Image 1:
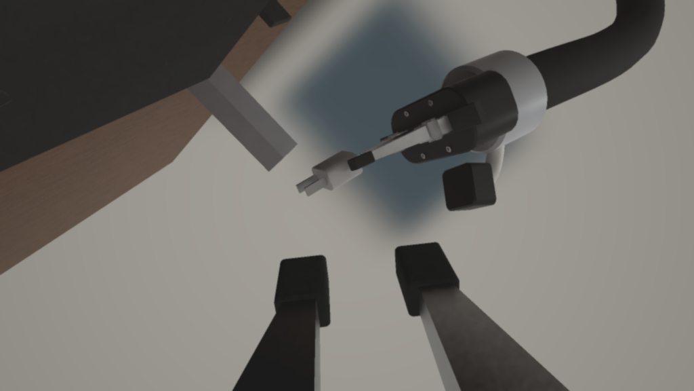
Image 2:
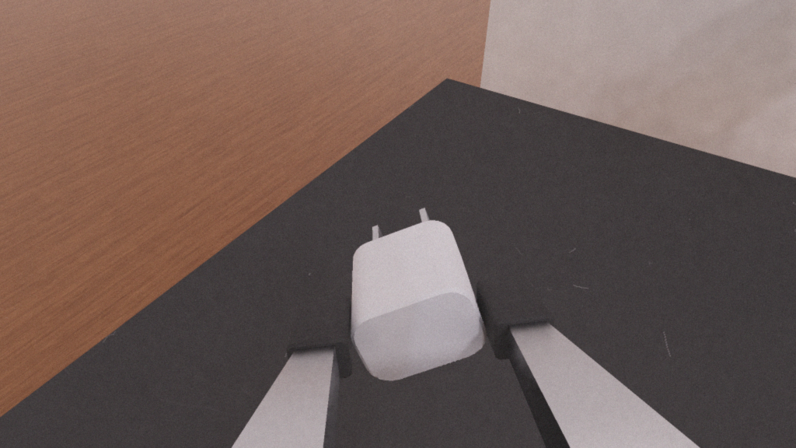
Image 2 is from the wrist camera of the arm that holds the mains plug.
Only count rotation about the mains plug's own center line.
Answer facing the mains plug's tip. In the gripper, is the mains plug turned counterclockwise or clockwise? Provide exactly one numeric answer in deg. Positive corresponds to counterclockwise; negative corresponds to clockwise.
-15.8
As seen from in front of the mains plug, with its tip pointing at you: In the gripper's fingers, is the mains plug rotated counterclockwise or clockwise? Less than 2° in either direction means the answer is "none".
clockwise
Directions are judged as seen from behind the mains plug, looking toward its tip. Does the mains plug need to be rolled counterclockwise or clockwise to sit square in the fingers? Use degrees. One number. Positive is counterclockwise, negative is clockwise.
-15.8
